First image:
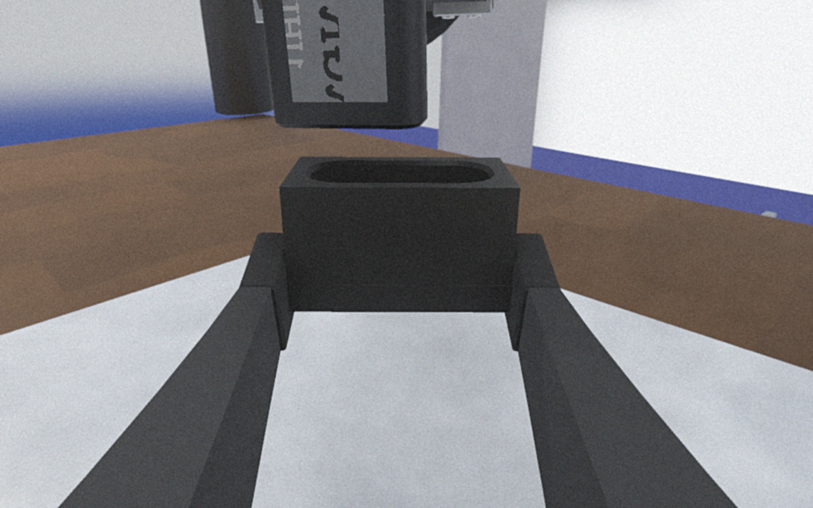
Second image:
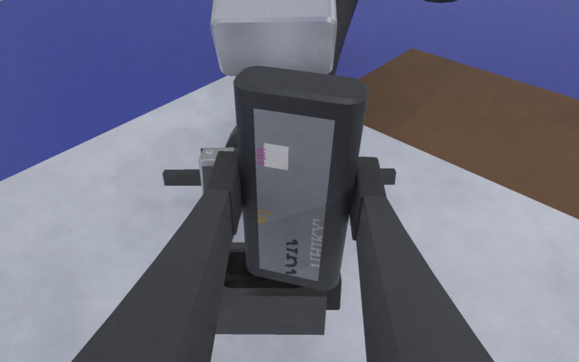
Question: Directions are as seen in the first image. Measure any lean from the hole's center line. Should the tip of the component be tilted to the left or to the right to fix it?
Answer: The tip should be tilted to the left.
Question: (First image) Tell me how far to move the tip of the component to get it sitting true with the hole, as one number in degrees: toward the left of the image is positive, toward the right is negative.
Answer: 2°
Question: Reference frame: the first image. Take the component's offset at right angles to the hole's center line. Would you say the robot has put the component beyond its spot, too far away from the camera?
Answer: Yes
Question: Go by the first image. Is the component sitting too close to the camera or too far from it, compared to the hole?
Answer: Too far
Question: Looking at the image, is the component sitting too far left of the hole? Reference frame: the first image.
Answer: Yes
